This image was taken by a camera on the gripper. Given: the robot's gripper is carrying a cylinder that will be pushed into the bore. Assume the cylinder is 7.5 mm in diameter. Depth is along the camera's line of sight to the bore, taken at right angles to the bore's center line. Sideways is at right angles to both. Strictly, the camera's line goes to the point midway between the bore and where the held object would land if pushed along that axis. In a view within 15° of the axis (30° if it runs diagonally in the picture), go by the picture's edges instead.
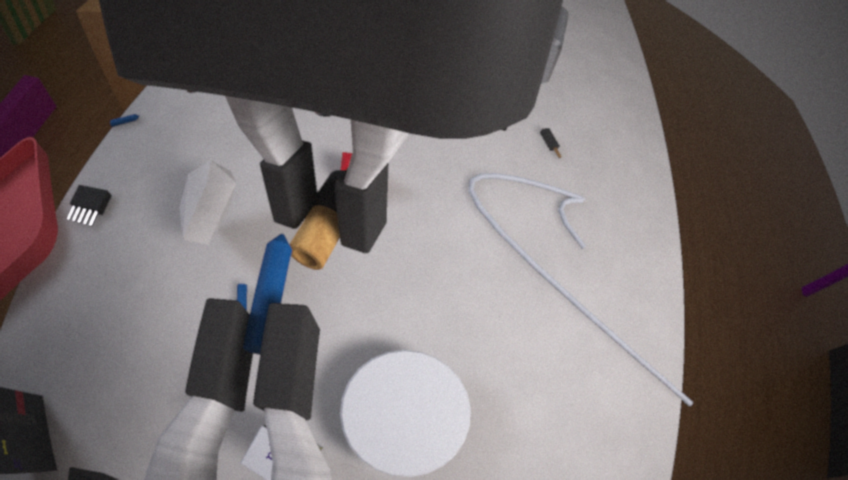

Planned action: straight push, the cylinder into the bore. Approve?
No. Tilt the cylinder's tail end 16° left and 11° farther from the camera, pivoting on its leading end. Shift the cylinder 9.2 mm right and 6.8 mm farther from the camera. Then slide it straight in.
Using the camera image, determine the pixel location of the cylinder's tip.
[282, 235]
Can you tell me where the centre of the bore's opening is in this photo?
[304, 258]
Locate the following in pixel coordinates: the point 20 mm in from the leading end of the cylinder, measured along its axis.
[267, 298]
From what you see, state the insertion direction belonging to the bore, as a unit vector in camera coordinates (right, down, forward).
[0.33, -0.78, 0.54]
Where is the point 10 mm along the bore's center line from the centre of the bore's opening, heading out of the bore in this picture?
[288, 285]
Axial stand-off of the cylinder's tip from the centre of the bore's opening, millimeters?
0.4 mm
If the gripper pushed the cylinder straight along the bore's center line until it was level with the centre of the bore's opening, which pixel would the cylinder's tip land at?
[283, 234]
